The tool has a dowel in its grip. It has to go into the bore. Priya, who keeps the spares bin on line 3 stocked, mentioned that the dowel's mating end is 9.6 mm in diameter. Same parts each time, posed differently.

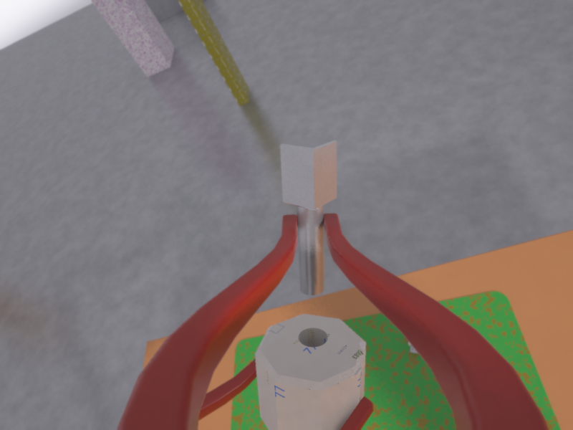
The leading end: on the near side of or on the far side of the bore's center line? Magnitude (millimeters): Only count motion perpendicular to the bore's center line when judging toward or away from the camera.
0 mm
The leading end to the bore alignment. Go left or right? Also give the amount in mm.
0 mm
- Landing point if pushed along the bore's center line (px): (313, 337)
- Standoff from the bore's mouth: 23 mm

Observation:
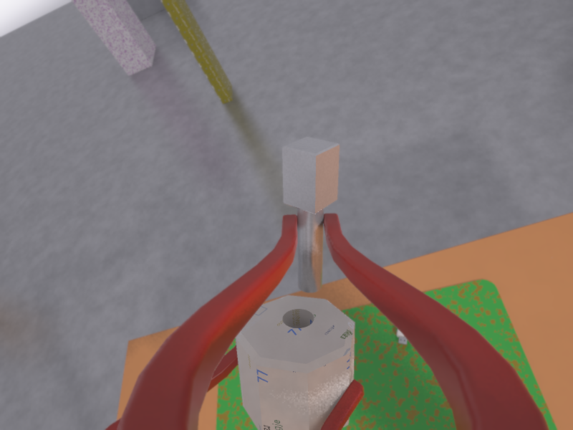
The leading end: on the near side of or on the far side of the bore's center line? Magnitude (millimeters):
Far side, 10 mm
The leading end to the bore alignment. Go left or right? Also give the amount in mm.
Left, 5 mm
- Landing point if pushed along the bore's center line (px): (310, 303)
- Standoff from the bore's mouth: 8 mm

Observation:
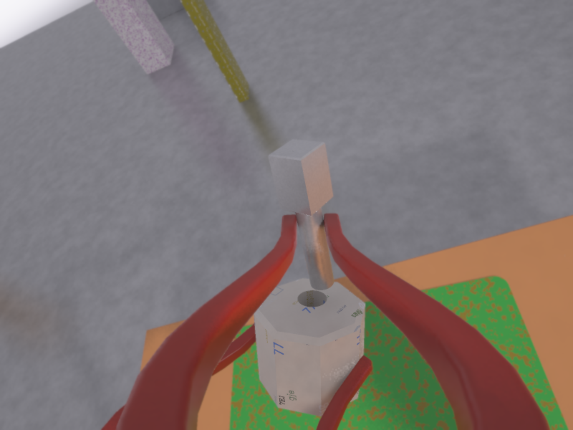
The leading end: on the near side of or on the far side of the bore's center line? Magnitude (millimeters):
Near side, 2 mm
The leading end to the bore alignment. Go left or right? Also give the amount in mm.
Left, 4 mm
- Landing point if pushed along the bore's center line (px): (322, 300)
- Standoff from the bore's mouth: 9 mm

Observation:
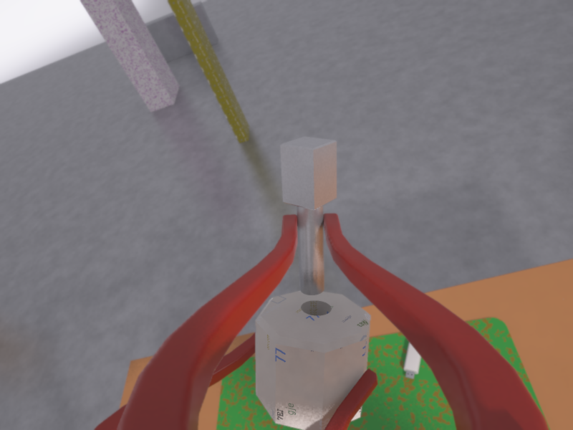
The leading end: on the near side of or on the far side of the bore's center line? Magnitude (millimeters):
0 mm
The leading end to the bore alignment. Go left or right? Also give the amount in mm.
Right, 2 mm
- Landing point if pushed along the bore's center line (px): (311, 307)
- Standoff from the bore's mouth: 8 mm

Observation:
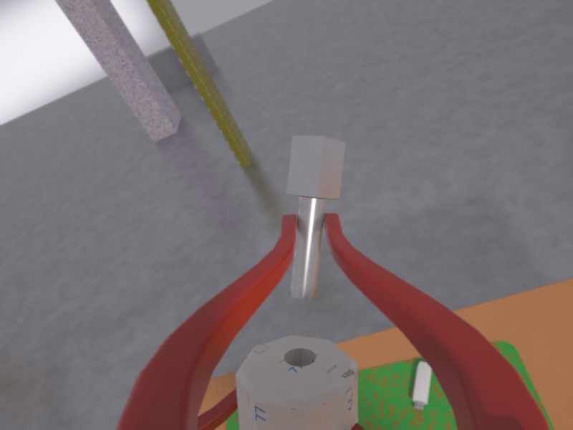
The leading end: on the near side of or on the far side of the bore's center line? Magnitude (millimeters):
Far side, 3 mm
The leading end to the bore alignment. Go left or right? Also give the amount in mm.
Left, 2 mm
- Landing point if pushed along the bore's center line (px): (304, 353)
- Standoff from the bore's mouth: 24 mm

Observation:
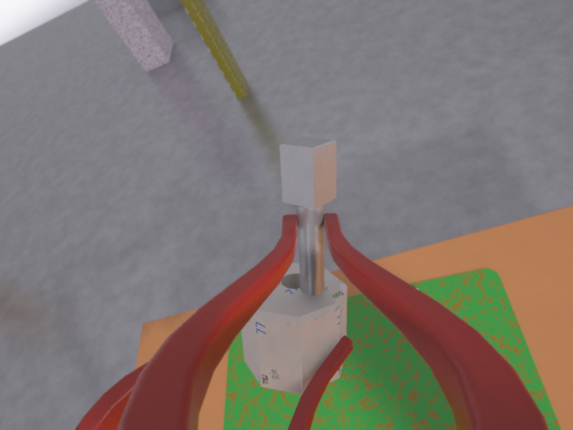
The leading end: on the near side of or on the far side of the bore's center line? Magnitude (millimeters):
Near side, 12 mm
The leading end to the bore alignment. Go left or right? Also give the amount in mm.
Left, 7 mm
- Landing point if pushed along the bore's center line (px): (312, 296)
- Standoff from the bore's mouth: 4 mm

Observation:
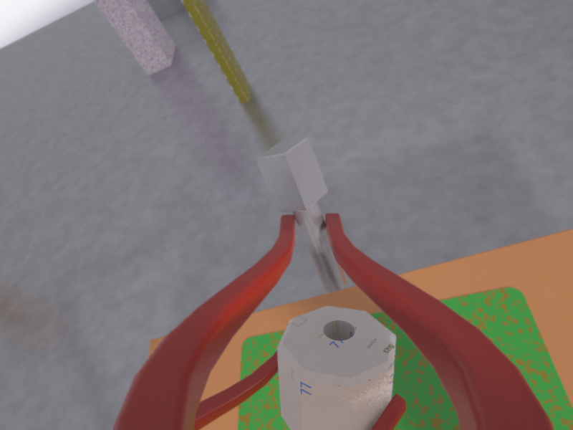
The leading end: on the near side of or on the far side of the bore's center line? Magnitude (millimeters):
Far side, 9 mm
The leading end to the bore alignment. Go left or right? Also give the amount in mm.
Right, 2 mm
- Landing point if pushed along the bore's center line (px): (335, 315)
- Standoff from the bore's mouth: 15 mm

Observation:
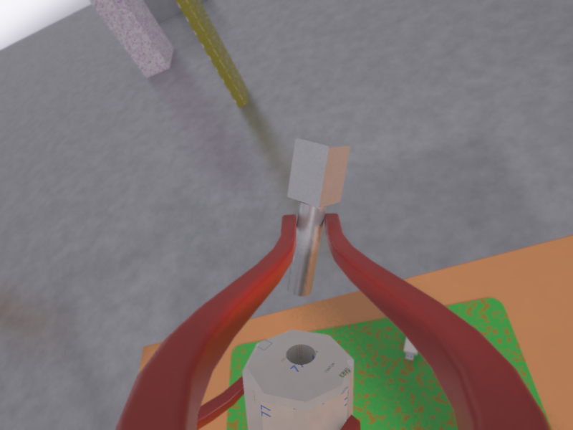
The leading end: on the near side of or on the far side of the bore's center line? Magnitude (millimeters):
Far side, 2 mm
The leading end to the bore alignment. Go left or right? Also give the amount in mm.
0 mm
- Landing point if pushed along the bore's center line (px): (301, 351)
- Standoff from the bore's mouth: 30 mm
